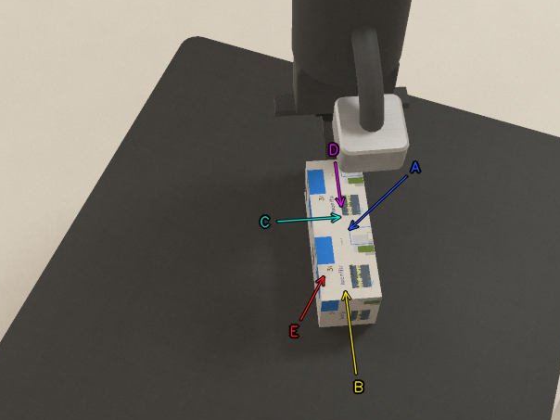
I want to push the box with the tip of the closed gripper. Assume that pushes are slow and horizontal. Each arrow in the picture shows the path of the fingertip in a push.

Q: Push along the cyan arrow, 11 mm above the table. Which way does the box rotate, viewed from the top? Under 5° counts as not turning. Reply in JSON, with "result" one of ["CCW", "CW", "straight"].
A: {"result": "CW"}
